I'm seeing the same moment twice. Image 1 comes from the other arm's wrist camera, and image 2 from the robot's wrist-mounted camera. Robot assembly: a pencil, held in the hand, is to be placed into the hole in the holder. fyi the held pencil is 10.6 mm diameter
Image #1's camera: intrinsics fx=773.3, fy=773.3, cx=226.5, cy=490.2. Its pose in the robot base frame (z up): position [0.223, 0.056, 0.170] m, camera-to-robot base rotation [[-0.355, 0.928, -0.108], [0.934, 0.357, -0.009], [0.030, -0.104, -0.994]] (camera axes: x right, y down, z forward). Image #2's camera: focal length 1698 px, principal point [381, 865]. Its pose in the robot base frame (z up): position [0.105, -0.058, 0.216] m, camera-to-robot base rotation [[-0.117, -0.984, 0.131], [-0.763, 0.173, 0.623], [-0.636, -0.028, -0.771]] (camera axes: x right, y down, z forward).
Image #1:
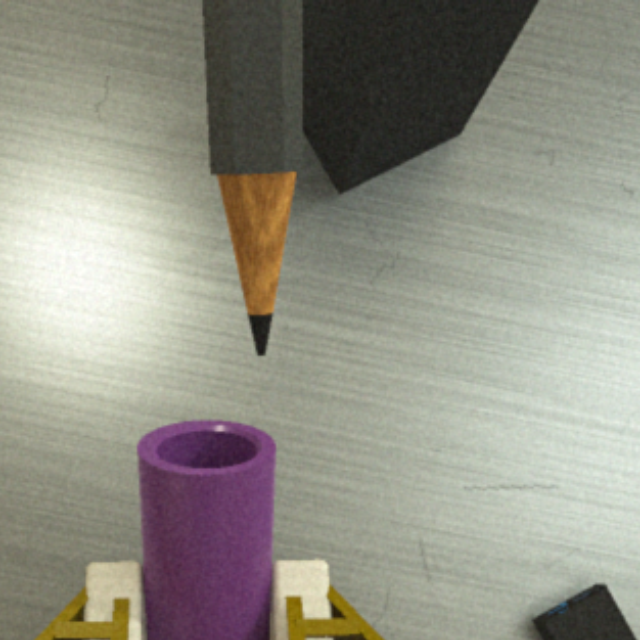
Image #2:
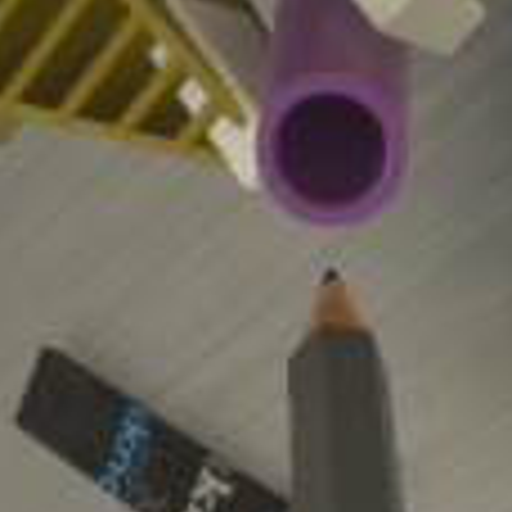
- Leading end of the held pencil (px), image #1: [261, 354]
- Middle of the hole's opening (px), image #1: [206, 445]
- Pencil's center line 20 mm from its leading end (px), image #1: [257, 183]
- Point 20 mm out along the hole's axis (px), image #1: [205, 280]
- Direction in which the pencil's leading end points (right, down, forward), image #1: [0.04, 0.92, 0.40]
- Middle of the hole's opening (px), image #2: [331, 152]
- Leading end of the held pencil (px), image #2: [330, 272]
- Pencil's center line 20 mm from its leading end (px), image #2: [337, 362]
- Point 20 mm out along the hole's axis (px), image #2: [324, 232]
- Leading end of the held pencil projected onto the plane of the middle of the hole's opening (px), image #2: [333, 234]
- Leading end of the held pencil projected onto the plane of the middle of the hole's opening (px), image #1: [259, 425]
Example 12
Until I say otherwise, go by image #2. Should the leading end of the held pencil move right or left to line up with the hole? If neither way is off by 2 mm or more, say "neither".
neither
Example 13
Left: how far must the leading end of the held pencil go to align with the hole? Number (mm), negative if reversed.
0.9
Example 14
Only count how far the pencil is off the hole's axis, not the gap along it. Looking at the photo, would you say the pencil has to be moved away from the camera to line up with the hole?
No
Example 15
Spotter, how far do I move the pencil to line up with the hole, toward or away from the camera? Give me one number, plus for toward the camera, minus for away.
+9.3 mm
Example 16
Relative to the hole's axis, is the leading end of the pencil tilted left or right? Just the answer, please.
Left
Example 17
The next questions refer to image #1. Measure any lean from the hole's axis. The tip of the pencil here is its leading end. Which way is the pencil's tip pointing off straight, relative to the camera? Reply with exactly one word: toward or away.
toward
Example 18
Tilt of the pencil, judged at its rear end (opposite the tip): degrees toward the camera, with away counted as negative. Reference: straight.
-3.1°
